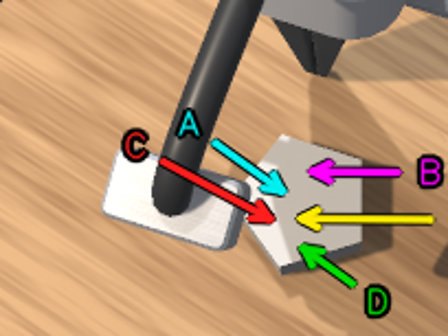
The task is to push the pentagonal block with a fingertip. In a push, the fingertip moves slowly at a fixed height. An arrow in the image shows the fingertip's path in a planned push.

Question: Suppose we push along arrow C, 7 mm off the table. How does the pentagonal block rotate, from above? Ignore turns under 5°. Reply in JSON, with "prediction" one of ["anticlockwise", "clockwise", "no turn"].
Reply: {"prediction": "anticlockwise"}
